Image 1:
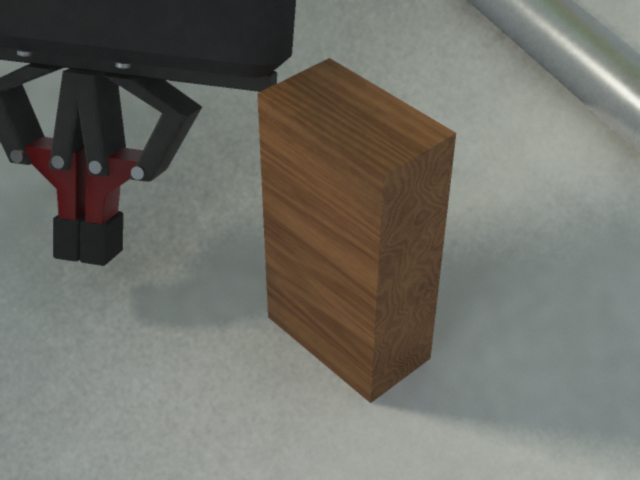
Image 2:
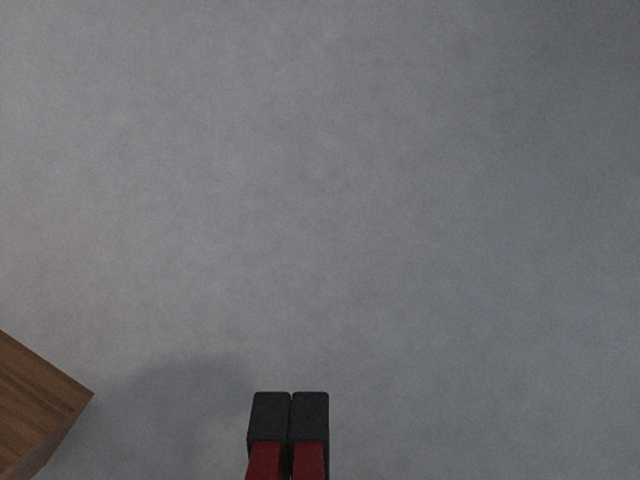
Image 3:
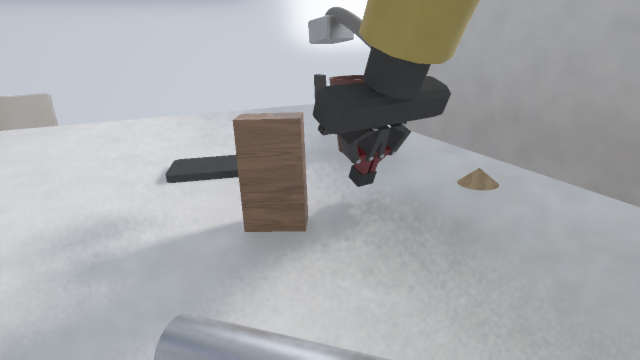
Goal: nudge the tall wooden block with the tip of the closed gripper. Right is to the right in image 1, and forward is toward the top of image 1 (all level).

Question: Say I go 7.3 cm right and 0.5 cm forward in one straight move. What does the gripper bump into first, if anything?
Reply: The tall wooden block
